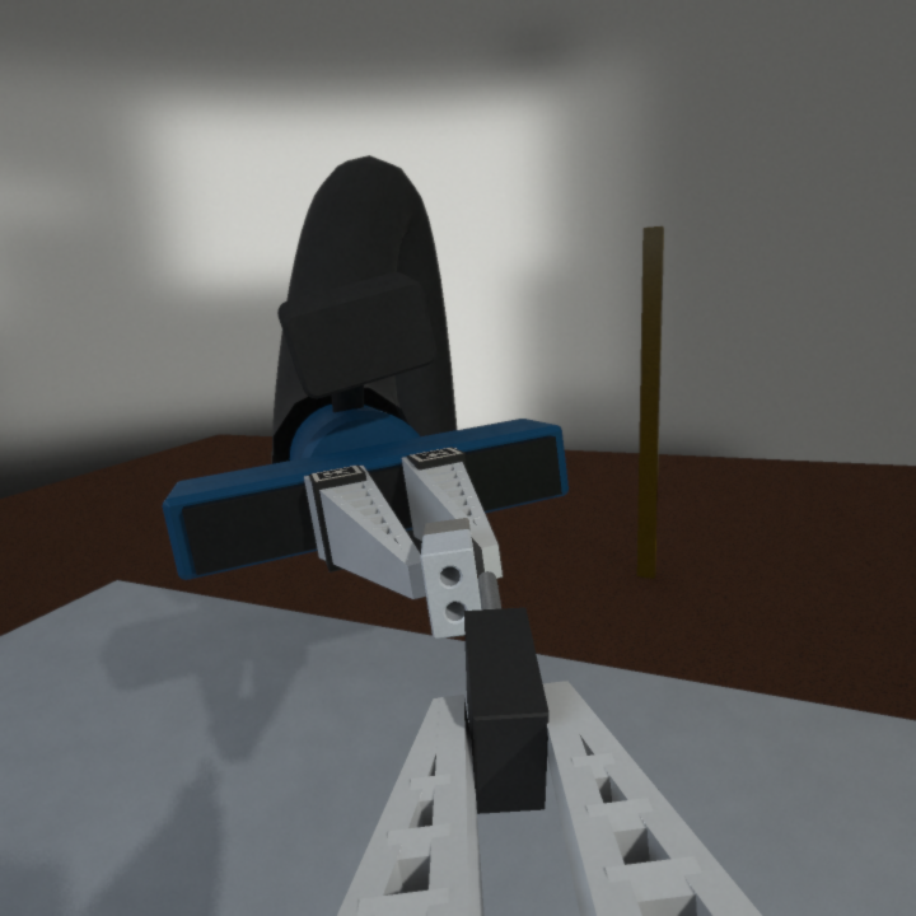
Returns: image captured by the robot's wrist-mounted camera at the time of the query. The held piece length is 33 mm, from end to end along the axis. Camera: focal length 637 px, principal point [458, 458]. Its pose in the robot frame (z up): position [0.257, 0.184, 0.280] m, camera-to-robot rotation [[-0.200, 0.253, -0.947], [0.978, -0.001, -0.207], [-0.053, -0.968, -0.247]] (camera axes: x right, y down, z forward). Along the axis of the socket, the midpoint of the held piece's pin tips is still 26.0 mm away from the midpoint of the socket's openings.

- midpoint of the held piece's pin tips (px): [487, 598]
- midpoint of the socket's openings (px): [452, 594]
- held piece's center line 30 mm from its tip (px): [507, 745]
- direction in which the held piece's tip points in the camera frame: [-0.05, -0.42, 0.90]
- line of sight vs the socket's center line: 23 degrees
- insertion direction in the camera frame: [-0.02, -0.18, 0.98]
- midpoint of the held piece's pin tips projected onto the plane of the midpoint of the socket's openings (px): [479, 549]
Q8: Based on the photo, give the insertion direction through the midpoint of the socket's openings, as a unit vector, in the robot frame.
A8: [-0.97, -0.22, -0.06]
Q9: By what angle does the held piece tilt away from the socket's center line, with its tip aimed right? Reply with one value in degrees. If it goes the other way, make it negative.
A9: 0
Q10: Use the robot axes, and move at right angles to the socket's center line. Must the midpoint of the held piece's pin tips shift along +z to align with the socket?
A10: no
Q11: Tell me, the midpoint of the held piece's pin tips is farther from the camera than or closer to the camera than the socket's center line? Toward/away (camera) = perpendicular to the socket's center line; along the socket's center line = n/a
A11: closer
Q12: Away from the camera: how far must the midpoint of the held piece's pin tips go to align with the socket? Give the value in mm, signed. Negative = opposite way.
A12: +9.6
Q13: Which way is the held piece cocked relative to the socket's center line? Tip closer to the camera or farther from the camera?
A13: closer
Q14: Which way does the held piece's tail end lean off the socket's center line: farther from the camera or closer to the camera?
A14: farther
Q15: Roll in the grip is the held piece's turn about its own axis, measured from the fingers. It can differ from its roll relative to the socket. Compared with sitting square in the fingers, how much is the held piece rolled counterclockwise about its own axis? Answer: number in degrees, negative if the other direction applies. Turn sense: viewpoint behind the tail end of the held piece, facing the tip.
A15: -6
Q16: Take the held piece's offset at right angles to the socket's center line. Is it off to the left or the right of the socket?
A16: right
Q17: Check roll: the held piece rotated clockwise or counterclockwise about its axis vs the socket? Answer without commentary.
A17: clockwise
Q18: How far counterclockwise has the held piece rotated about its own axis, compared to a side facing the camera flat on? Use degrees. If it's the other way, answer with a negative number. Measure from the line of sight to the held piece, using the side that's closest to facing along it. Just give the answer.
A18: -6
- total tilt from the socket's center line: 15 degrees
